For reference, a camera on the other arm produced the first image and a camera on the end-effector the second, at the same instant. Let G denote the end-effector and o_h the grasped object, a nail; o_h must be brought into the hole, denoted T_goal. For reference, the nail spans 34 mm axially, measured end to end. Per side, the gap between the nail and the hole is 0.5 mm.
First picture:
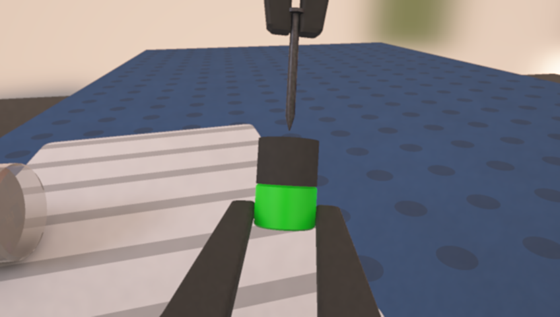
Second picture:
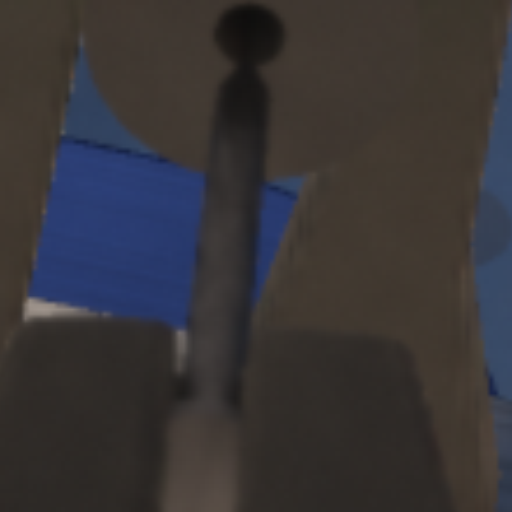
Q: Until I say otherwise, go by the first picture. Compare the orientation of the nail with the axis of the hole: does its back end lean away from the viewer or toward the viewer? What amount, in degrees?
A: 0 degrees
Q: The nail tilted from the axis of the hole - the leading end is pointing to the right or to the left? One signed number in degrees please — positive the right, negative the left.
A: 0
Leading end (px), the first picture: (289, 130)
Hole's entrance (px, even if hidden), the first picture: (288, 139)
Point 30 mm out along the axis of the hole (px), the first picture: (294, 34)
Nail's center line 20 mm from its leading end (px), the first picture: (293, 60)
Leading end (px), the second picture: (247, 59)
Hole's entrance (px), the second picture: (250, 35)
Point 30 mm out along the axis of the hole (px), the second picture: (213, 380)
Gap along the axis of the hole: 3 mm
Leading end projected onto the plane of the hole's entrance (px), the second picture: (250, 35)
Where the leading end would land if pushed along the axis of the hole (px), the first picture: (288, 139)
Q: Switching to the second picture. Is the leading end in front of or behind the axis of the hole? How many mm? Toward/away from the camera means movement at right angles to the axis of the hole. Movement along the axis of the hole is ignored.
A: 0 mm
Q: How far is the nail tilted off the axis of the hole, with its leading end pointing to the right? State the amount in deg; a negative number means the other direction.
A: 0
